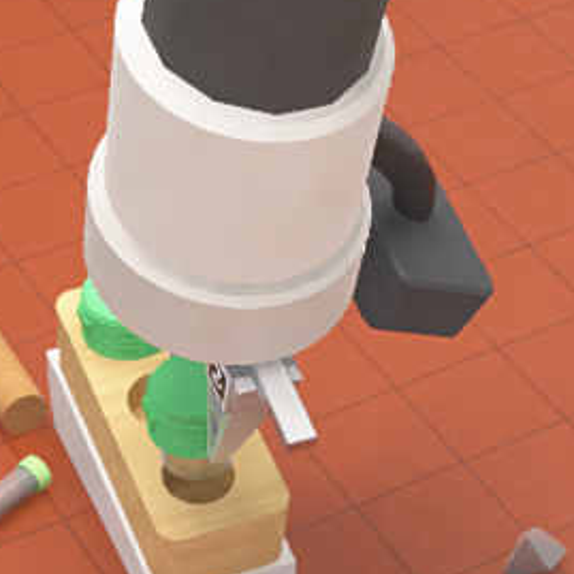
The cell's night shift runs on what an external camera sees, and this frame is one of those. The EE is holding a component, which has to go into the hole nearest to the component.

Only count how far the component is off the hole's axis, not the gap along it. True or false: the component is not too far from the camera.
False

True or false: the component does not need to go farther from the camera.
True

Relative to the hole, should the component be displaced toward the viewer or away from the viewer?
Toward the viewer
